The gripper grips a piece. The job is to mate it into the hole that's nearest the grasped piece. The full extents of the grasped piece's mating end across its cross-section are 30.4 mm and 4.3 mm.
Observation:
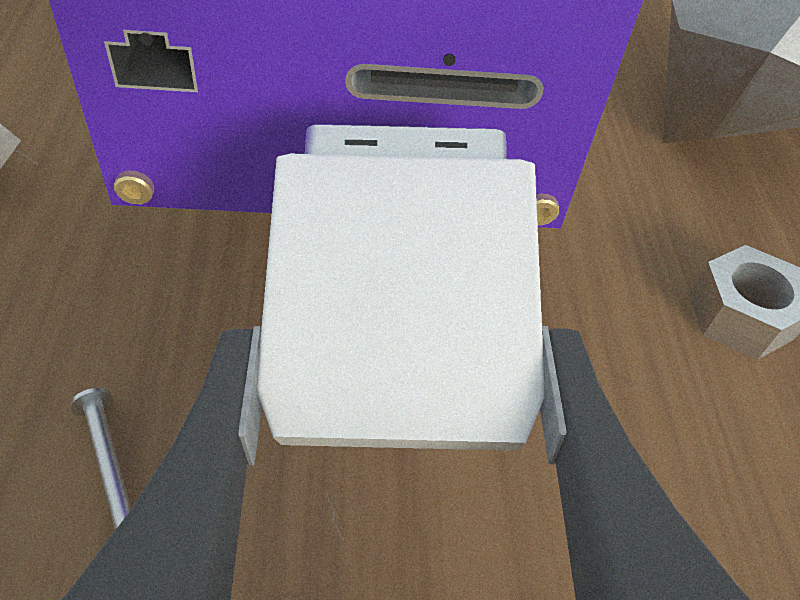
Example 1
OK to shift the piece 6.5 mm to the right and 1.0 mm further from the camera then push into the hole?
No. Swing the piece's back end 3° to the right and 20° nearer to the camera, pivoting on its tip. Twist it 4° clockwise, as seen from its back end. Then make that move, and slide it straight in.

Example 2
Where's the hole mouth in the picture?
(445, 86)

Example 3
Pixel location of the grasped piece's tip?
(406, 133)

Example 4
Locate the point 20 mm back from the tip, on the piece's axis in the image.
(403, 255)

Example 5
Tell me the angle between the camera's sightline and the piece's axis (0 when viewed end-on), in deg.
58

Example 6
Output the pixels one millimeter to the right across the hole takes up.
6.1

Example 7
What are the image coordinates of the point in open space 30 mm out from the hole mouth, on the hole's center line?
(456, 214)

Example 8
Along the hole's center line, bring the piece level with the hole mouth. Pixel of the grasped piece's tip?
(404, 84)

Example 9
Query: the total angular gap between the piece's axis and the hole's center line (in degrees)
20
